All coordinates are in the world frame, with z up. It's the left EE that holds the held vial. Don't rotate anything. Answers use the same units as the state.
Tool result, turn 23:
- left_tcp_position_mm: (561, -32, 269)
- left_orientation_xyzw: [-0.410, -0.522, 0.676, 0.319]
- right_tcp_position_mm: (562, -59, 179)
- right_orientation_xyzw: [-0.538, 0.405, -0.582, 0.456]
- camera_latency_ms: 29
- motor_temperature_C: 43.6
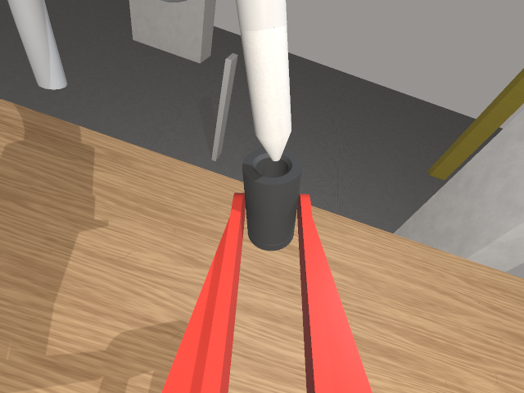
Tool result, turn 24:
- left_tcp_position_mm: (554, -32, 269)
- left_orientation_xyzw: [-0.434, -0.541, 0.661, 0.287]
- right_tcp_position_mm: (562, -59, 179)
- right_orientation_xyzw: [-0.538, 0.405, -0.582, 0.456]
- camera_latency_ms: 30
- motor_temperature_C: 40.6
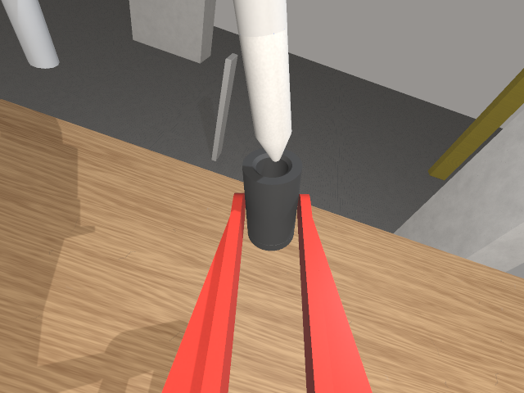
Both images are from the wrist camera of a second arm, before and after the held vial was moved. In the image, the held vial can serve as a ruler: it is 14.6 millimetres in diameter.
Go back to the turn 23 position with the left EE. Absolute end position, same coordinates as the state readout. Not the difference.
(561, -32, 269)
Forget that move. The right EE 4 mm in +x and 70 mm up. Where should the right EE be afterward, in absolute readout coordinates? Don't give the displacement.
(566, -59, 249)
